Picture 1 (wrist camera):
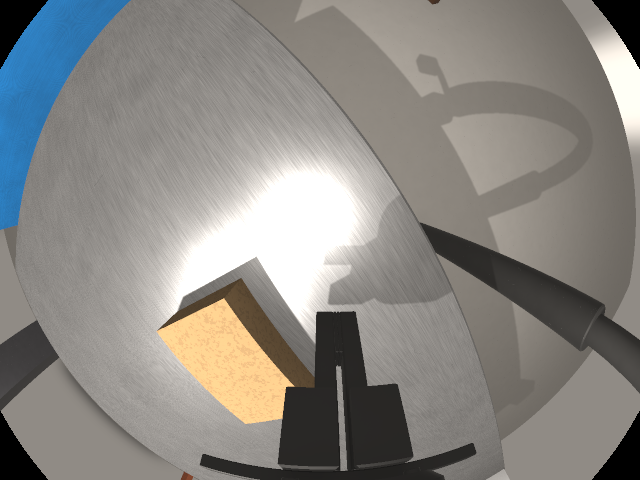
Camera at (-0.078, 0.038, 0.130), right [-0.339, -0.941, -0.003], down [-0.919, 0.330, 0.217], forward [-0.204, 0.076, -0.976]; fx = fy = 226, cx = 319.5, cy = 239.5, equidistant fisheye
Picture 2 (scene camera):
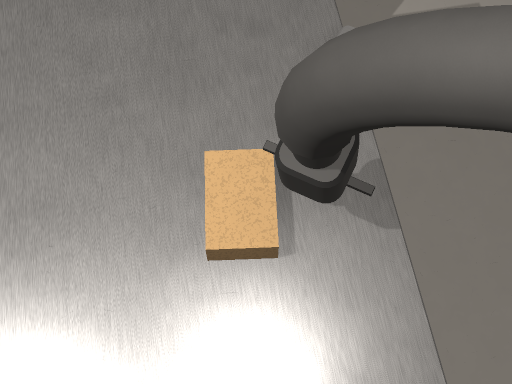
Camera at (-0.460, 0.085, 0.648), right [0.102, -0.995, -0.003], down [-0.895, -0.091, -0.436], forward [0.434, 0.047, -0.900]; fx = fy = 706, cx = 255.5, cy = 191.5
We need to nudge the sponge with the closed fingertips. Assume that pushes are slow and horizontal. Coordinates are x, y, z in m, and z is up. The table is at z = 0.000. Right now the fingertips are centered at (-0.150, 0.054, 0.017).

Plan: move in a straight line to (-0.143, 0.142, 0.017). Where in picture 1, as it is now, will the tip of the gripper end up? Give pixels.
(209, 341)

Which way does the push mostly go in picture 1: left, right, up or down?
left

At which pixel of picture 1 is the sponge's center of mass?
(241, 364)

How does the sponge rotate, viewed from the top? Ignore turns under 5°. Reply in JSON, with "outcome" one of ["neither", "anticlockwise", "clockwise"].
{"outcome": "anticlockwise"}
